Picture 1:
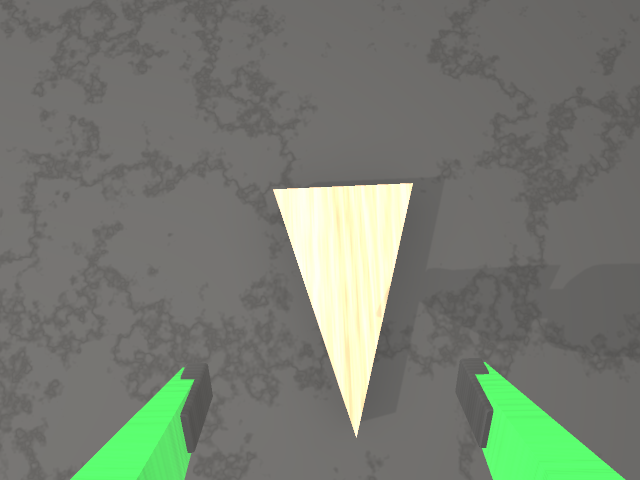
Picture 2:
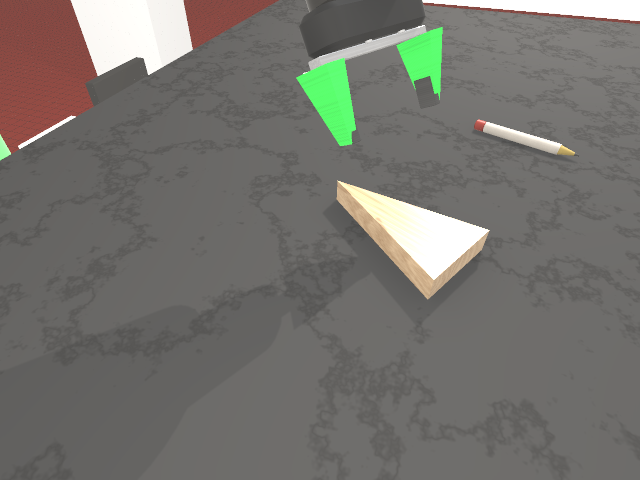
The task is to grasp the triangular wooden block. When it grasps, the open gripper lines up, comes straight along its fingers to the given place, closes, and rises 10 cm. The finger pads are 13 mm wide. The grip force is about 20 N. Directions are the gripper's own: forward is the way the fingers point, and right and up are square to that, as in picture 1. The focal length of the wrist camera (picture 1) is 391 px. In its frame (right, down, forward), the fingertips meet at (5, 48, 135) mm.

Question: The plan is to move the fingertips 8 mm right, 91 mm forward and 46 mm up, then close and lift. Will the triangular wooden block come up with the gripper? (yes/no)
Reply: no

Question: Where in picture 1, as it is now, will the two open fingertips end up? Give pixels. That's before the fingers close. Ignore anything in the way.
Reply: (259, 182) and (424, 179)

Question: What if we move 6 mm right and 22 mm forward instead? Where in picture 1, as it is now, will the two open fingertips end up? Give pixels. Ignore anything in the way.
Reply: (239, 340) and (453, 336)

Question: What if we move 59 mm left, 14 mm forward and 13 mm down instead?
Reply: (74, 381) and (290, 378)

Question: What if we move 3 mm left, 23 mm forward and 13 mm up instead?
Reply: (213, 312) and (432, 308)

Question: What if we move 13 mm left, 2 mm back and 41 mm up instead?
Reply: (151, 278) and (432, 273)

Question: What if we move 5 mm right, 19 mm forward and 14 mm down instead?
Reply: (240, 374) and (450, 370)

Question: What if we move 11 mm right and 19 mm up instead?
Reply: (237, 333) and (497, 328)

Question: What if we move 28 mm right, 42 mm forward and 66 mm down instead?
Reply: (303, 423) and (470, 420)
